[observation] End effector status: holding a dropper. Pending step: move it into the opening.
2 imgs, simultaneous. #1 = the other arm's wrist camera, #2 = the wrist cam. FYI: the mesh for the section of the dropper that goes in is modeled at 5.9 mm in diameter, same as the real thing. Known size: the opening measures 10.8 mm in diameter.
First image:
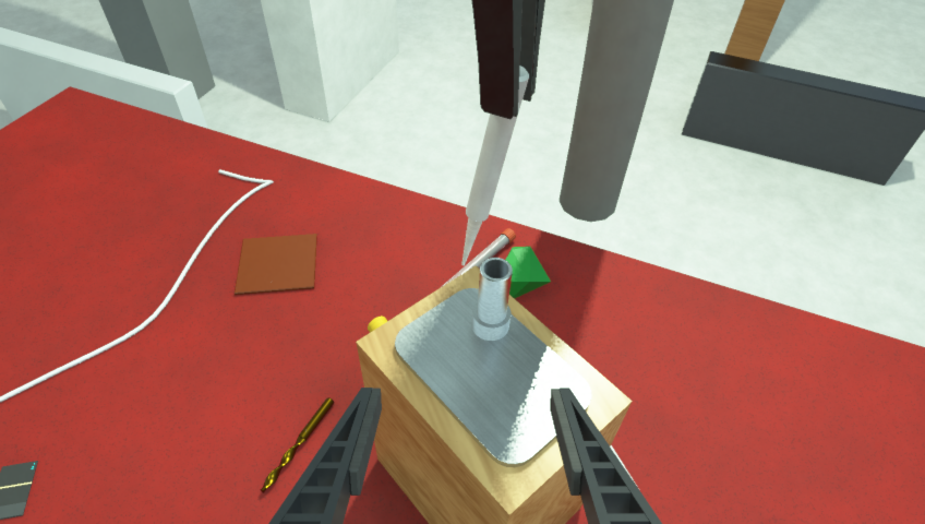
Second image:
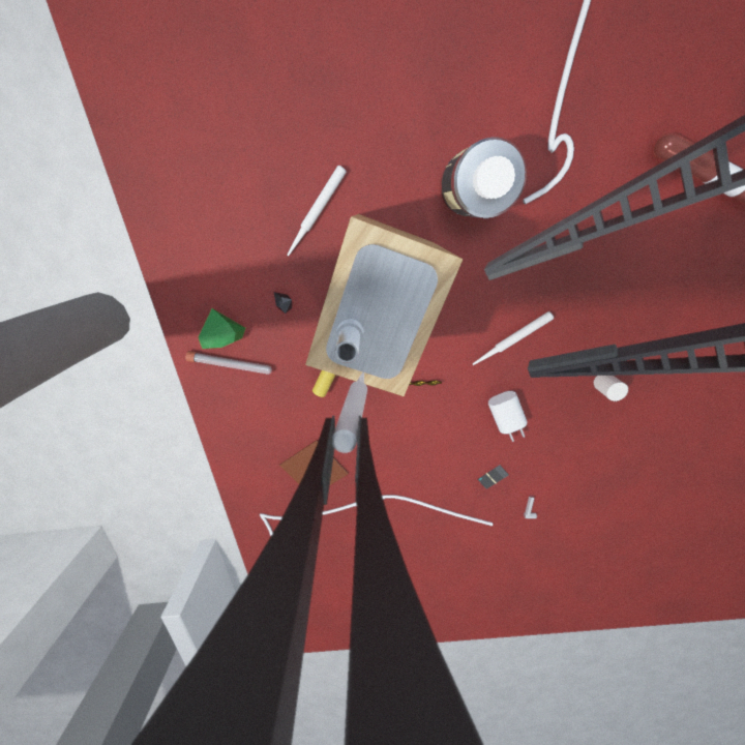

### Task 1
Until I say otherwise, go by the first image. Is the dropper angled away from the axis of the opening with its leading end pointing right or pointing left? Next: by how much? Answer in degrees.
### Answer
8° left
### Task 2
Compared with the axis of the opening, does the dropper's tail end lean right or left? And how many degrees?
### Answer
8° right
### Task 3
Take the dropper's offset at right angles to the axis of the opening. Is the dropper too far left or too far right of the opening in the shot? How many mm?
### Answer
Left, 13.8 mm
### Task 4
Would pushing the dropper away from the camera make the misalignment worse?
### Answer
No
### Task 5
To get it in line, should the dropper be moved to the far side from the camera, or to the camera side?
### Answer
To the far side from the camera, 3.9 mm.
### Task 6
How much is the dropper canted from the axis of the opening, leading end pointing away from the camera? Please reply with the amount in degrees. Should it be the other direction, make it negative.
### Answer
1
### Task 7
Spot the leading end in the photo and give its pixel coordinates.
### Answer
(463, 264)
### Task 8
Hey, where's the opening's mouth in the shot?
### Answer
(496, 268)
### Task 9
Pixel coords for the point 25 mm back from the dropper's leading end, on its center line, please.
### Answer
(474, 222)
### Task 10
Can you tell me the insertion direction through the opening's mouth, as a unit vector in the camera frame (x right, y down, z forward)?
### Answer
[-0.03, 0.67, 0.74]
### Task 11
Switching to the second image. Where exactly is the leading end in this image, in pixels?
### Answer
(363, 373)
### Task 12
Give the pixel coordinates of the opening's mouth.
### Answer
(346, 352)
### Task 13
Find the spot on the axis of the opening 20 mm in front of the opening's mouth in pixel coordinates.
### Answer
(344, 365)
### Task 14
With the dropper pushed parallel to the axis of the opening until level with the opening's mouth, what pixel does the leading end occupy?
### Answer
(363, 369)
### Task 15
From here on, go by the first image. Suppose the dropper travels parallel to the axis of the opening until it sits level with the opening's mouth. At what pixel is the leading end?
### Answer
(462, 273)
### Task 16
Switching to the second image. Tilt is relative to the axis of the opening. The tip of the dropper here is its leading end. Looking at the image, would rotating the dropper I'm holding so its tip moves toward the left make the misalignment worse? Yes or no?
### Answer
No
